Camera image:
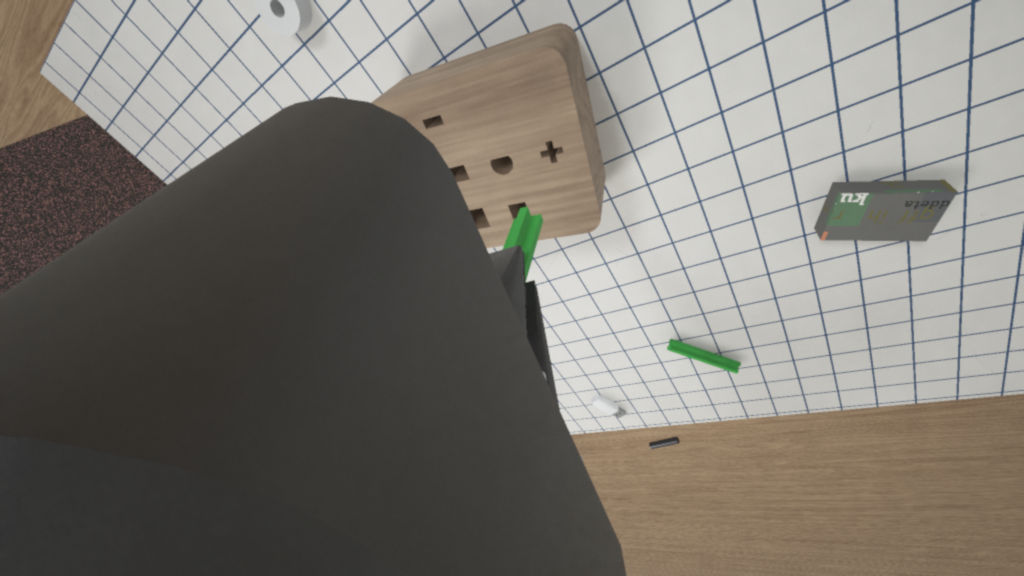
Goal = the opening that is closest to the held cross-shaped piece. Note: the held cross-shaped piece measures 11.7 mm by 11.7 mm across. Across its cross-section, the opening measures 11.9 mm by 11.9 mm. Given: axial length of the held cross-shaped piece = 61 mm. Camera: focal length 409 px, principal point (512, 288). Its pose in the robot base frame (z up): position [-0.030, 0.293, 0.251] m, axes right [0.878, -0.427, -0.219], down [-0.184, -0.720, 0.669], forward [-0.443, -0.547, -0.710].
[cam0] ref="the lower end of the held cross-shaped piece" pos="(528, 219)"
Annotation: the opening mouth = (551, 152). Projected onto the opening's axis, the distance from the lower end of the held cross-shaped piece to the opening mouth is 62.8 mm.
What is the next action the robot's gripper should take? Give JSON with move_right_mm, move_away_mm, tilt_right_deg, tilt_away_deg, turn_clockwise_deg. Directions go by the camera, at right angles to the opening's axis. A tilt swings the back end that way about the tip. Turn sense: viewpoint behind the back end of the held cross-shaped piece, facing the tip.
{"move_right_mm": -0.1, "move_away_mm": 0.0, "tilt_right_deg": 0, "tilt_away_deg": 0, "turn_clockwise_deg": 0}
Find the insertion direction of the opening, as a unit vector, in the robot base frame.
[0.00, 0.00, -1.00]
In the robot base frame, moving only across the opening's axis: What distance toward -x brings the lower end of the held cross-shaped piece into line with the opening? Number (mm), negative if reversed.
0.1
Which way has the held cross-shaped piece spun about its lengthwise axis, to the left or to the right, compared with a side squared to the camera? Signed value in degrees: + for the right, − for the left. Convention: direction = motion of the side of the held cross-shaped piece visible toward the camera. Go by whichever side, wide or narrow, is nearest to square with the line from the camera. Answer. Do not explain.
-33
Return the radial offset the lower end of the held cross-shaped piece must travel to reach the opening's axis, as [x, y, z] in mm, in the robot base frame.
[-0.1, 0.0, 0.0]
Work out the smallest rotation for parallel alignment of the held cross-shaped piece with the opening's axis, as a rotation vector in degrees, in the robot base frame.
[0, 0, 0]
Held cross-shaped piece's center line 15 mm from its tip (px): (521, 240)
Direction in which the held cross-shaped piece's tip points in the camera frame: [0.21, -0.67, 0.71]
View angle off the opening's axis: 26°
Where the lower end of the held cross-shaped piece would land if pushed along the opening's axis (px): (551, 152)
